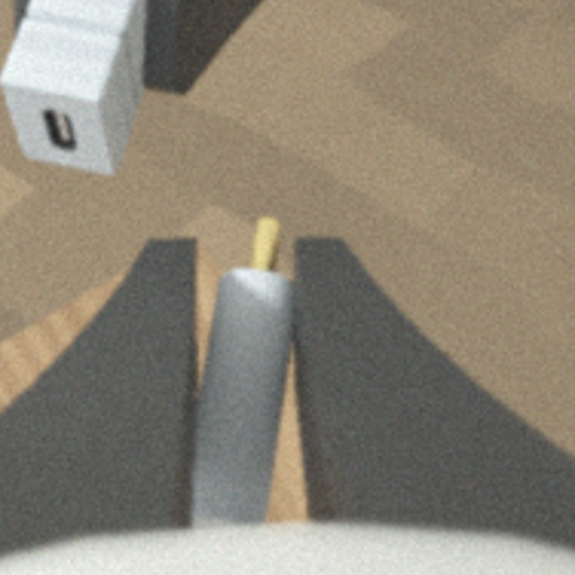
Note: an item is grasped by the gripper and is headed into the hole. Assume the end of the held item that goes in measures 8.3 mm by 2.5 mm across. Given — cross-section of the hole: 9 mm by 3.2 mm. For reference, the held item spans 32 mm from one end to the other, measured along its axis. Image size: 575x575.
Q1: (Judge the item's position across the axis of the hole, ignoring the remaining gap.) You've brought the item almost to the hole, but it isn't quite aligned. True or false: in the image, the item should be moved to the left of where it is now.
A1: True
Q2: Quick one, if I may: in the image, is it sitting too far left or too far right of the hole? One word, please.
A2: right
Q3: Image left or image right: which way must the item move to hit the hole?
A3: Image left
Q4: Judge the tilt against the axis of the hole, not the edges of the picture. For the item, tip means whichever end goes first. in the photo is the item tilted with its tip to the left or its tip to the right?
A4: left
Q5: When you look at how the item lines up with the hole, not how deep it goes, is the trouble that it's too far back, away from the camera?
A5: No
